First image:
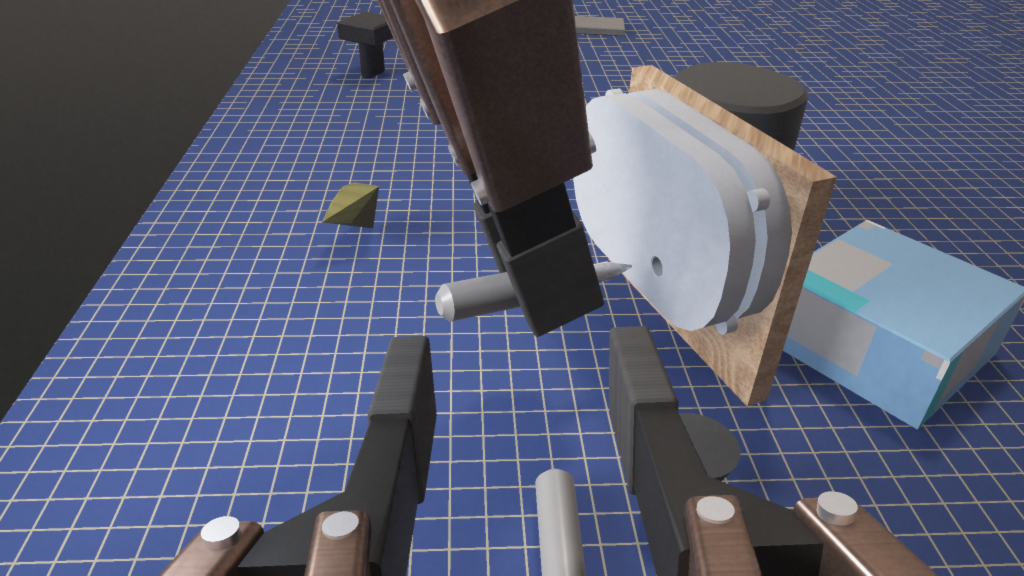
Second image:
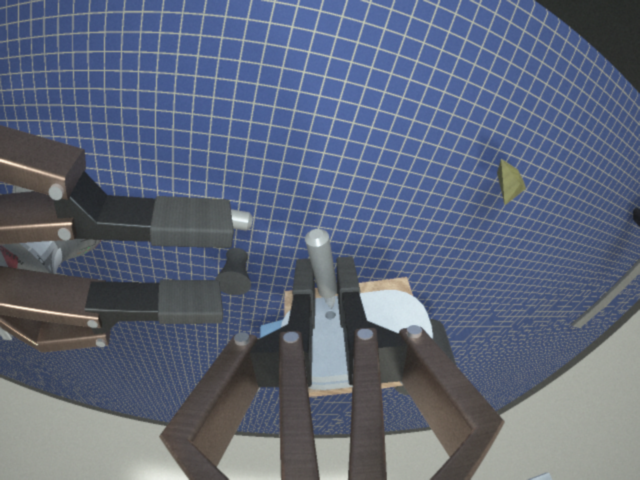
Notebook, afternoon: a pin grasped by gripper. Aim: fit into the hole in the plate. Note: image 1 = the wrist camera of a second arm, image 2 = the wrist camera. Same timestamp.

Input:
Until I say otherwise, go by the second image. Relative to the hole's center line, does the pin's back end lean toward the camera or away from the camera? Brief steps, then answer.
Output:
Tip at (331, 308)
50 mm back along its center line: (318, 242)
If it were straight, that would be at (324, 236)
The difference has a component of 5.6 px toward the camera
At about 1.73 px/mm, that's 5.6 / 1.73 = 3.2 mm
Its back end leans asin(3.2 / 50) = 4° that way, so its tip points away from the camera
=> toward
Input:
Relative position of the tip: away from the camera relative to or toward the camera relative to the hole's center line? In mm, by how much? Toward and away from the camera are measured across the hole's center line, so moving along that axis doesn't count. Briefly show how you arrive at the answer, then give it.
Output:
The second image: tip at (331, 308), hole at (330, 314)
The first image: tip at (631, 266), hole at (656, 266)
Let g be the gap along the axis, d the offset away from the second image's camera, and s the offset to the right in the second image
s ≈ 1.2 mm
In the second image it looks 3.0 mm out along the axis: 0.56 g + 0.83 d = 3.0
In the first image it looks 6.4 mm out along the axis: 0.86 g + 0.32 d + 0.4 s = 6.4
Solving: g = 7.4 mm, d = -1.4 mm
=> 1.4 mm toward
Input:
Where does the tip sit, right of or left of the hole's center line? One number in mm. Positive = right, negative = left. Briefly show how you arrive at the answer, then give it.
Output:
Tip at (331, 308), hole at (330, 314)
Gap along the axis ≈ 7.3 mm
Pushed straight in, it lands at (332, 316)
Its miss has a component of 2.2 px right
Scale that way ≈ 1.9 px/mm
Offset = 2.2 / 1.9 = 1.2 mm
=> +1.2
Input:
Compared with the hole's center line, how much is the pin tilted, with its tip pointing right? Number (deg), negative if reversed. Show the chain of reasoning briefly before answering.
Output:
Tip at (331, 308)
50 mm back along its center line: (318, 242)
If it were straight, that would be at (324, 236)
The difference has a component of 6.7 px left
At about 2.54 px/mm, that's 6.7 / 2.54 = 2.6 mm
Its back end leans asin(2.6 / 50) = 3° that way, so its tip points right
=> +3
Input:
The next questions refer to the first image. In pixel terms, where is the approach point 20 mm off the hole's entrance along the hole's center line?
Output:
(591, 281)
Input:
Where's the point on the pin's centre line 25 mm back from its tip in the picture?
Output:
(549, 282)
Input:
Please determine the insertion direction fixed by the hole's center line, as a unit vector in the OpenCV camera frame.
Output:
[0.92, -0.20, 0.33]
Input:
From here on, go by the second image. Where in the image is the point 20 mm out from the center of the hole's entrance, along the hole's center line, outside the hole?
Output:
(327, 291)
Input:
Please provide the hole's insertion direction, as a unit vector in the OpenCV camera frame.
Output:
[0.09, 0.73, 0.68]
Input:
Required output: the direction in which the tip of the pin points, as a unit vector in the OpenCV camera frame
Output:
[0.14, 0.67, 0.73]
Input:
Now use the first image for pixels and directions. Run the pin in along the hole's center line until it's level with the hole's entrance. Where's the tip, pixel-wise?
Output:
(654, 260)
